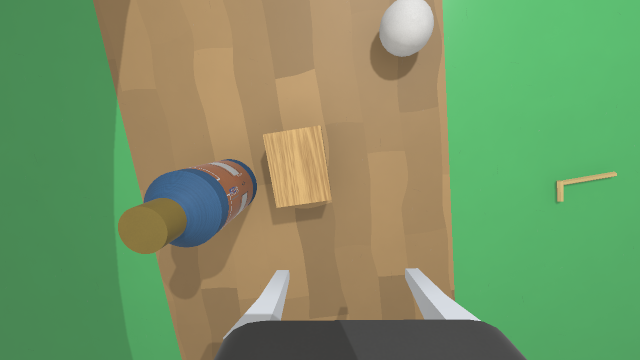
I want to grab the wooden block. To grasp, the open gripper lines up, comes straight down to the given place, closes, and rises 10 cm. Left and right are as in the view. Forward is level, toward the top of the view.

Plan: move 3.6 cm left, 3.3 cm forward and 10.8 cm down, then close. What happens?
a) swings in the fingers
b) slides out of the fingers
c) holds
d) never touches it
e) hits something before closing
c
